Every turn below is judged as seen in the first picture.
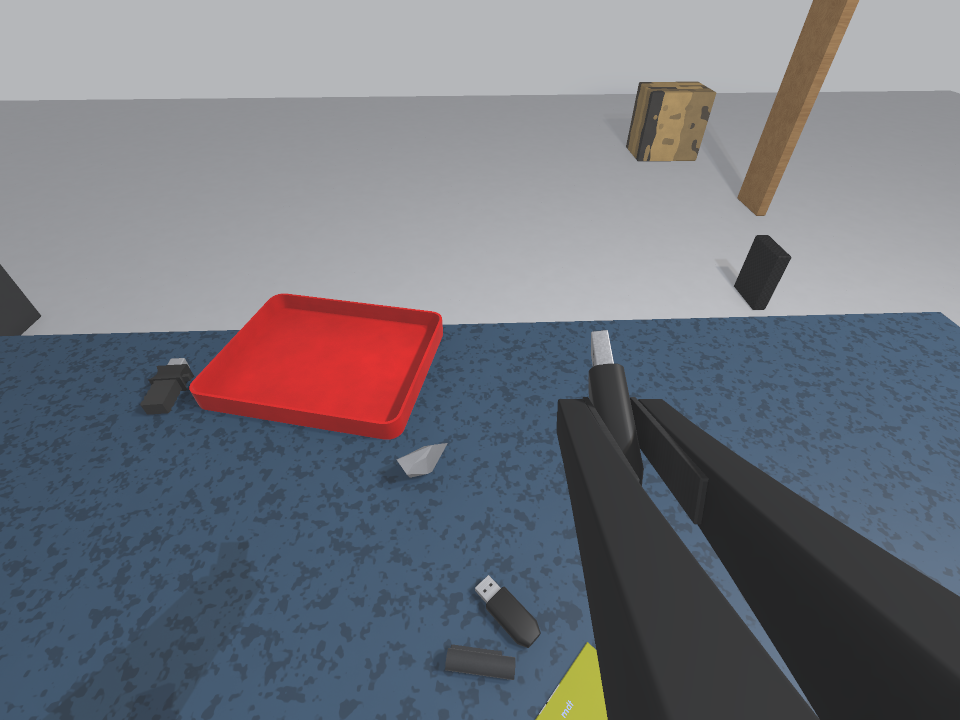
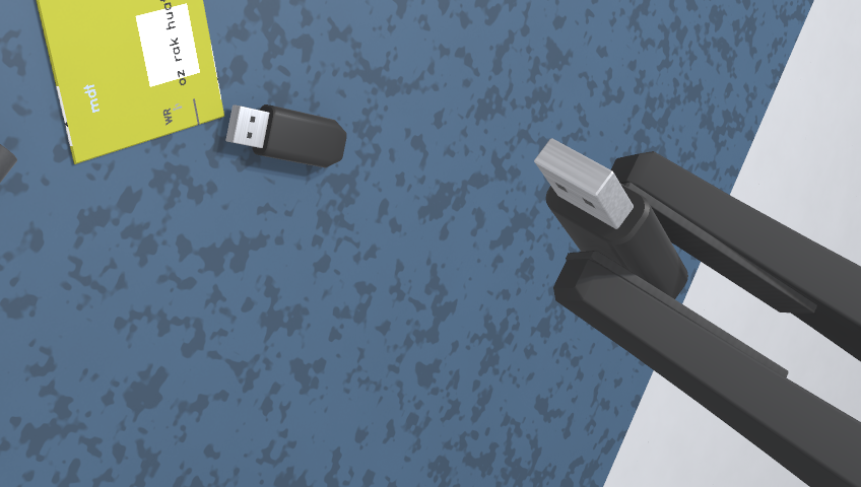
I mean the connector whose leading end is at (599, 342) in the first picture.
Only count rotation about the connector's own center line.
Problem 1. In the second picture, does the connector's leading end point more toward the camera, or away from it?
toward
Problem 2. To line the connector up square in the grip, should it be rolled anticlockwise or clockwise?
clockwise
